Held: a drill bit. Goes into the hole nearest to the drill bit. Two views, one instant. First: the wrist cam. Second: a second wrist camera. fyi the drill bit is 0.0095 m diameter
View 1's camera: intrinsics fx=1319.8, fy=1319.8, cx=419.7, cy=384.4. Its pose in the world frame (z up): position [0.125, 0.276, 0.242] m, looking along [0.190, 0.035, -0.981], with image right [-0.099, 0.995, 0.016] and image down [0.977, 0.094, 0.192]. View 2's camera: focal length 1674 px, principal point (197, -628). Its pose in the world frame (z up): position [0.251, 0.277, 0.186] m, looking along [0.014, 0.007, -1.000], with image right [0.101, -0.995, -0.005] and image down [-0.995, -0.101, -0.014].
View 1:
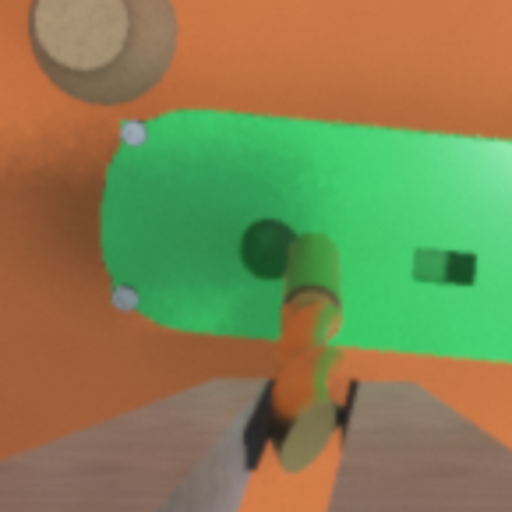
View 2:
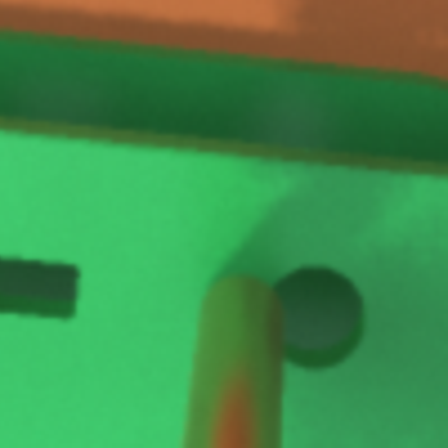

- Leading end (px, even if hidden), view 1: (313, 256)
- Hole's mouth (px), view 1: (269, 250)
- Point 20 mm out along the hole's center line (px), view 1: (258, 261)
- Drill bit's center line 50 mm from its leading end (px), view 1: (311, 321)
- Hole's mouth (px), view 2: (314, 317)
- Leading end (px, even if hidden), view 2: (242, 316)
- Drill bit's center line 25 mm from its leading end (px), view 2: (233, 433)
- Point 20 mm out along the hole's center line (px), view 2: (327, 427)
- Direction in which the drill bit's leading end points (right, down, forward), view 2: [0.06, 0.11, 0.99]
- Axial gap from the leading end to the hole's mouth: 1.7 mm
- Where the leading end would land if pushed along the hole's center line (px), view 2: (241, 307)
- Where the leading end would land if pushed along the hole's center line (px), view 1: (313, 255)
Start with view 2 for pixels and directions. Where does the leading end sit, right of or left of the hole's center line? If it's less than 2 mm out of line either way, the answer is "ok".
Left
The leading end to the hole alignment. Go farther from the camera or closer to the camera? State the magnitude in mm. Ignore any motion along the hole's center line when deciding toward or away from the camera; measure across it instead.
Farther, 1.7 mm
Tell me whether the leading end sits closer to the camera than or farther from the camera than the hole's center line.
Closer
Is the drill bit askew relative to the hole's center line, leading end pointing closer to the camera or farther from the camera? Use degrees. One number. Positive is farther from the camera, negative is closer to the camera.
6
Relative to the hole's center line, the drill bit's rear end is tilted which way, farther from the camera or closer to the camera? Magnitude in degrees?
Closer, 6°
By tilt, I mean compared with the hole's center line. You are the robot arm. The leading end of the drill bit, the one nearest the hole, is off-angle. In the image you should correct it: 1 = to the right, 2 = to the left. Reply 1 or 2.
2
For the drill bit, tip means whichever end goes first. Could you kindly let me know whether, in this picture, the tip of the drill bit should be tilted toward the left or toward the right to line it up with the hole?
The tip should be tilted toward the left.
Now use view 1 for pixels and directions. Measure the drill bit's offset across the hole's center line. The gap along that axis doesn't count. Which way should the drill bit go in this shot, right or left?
It should go left.
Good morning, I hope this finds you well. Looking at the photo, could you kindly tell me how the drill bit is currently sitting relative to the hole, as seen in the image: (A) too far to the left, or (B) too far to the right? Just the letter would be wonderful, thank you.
B
